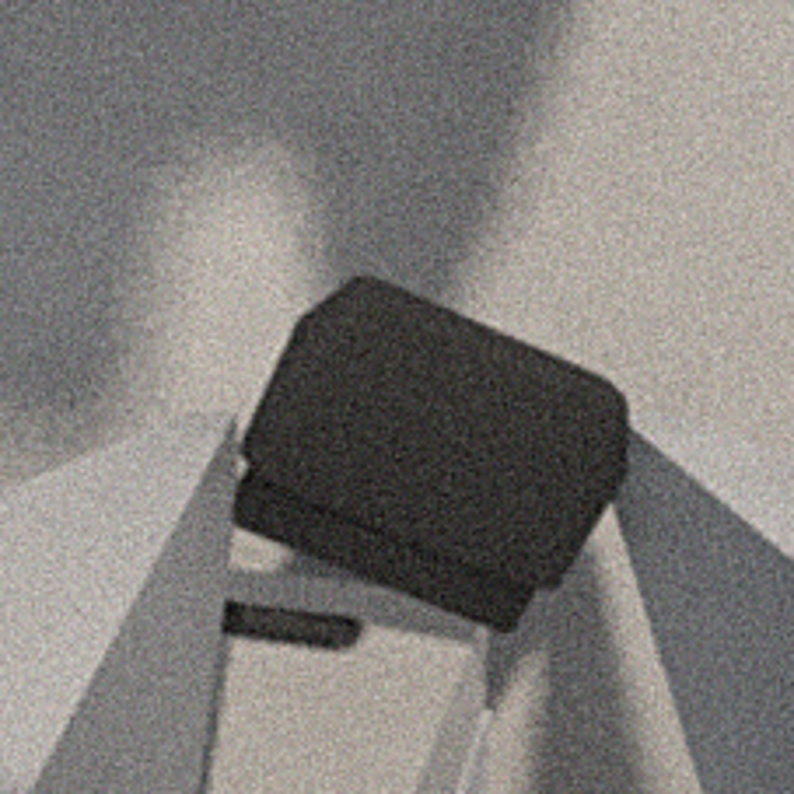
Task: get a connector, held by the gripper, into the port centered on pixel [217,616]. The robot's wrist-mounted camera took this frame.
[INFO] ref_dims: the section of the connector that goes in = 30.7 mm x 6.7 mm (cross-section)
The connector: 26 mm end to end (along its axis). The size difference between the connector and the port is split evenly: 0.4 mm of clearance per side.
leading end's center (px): (372, 565)
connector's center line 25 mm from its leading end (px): (487, 352)
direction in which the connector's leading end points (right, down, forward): [-0.41, 0.83, 0.37]
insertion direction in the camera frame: [-0.01, 0.96, 0.29]
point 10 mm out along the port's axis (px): (215, 529)
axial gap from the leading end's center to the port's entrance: 9.7 mm
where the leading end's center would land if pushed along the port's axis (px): (371, 653)
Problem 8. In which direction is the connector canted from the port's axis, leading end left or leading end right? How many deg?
left, 24°
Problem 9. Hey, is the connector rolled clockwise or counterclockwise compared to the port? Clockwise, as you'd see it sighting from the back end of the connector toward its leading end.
counterclockwise
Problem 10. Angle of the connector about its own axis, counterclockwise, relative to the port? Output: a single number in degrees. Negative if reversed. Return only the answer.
16
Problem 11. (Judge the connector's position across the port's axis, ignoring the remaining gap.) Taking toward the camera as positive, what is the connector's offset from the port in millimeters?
8.5 mm
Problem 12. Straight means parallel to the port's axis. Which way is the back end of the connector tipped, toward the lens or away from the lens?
Toward the lens
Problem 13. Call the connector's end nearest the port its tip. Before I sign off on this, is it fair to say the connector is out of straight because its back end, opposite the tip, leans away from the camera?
No
